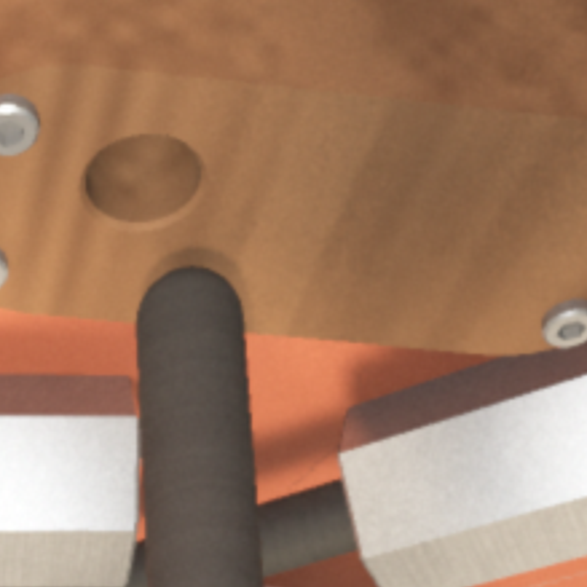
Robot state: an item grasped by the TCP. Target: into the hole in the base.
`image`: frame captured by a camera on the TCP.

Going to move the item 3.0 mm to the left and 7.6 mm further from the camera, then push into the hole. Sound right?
Not yet. That move goes the wrong way. Move the item 3.0 mm to the left and 7.6 mm nearer to the camera. Then slide it straight in.

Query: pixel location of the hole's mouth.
(143, 184)

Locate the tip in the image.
(187, 281)

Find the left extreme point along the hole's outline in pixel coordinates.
(85, 191)

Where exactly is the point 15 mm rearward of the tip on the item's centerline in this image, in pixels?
(196, 435)

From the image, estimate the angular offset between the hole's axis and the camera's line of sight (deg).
46 degrees

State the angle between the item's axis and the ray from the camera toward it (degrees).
49 degrees

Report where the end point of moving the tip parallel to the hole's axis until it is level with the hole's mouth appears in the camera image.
(185, 249)

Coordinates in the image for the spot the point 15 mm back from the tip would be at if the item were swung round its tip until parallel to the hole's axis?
(196, 435)

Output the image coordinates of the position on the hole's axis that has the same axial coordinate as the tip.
(144, 217)
